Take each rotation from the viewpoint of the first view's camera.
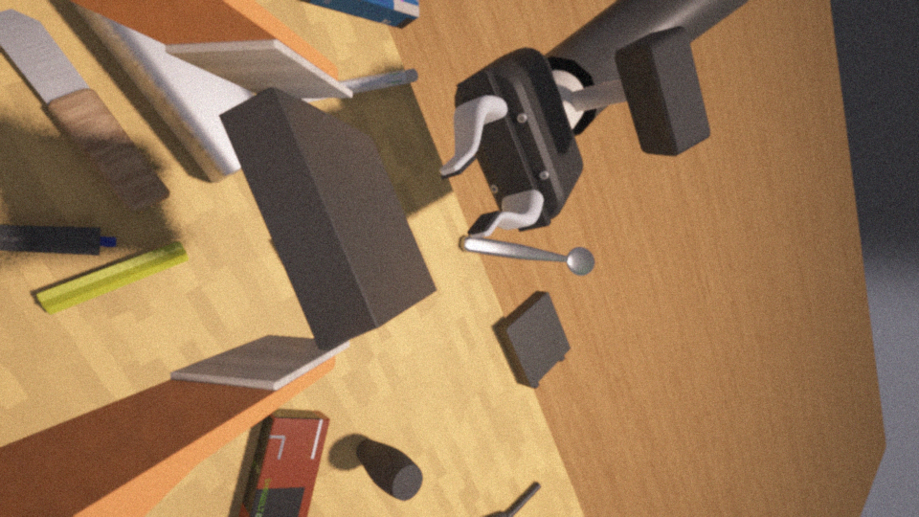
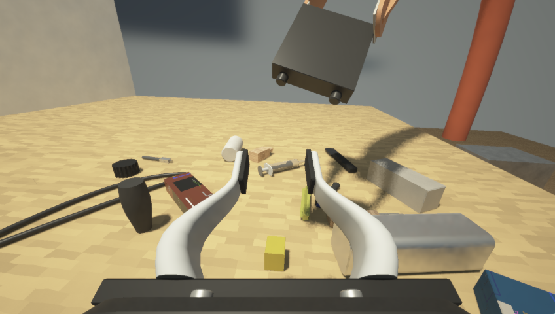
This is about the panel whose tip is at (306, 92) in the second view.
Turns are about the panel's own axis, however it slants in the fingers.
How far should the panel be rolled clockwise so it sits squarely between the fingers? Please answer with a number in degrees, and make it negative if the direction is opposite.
25

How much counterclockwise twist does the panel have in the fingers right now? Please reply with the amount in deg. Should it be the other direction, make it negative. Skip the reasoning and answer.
25
